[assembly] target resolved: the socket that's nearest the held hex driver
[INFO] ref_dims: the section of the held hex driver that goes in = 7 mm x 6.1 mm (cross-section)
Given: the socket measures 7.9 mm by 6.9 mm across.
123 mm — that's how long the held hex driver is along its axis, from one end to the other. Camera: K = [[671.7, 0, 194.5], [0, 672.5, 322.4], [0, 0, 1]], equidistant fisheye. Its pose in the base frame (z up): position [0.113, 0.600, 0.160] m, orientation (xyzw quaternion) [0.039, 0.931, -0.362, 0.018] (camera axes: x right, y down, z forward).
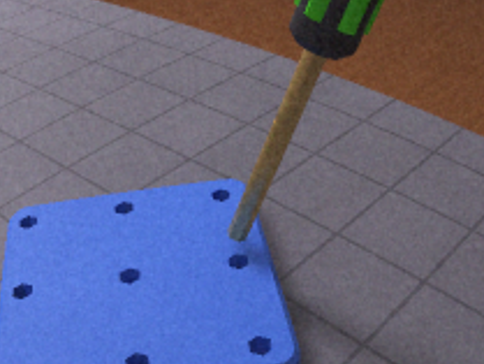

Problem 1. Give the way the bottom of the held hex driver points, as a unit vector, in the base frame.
[0.35, 0.01, -0.94]
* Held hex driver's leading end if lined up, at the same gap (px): [238, 254]
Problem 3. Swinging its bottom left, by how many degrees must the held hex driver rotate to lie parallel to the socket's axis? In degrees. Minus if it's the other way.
-20.2
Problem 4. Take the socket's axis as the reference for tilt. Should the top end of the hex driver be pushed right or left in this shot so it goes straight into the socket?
Left.
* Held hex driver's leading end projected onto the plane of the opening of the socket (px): [236, 243]
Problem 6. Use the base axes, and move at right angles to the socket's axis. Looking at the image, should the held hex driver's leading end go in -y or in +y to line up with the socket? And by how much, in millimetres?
9.0 mm +y
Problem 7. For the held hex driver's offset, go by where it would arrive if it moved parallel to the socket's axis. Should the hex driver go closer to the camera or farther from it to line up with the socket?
Closer
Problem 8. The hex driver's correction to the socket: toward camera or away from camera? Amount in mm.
Toward camera, 9.0 mm.
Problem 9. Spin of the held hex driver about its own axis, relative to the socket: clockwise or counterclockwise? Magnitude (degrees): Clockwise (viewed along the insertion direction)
Hard to tell from this view: somewhere between 34.0° clockwise and 4.0° counterclockwise. A closer look or another angle would help.
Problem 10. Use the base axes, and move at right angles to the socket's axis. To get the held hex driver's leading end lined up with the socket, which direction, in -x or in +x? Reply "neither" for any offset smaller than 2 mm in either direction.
neither
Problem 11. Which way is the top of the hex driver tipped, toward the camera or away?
away
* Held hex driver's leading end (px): [236, 236]
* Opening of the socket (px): [238, 261]
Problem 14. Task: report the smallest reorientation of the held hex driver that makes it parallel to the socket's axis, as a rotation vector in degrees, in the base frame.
[-1, 20, 0]
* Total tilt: 20.4°
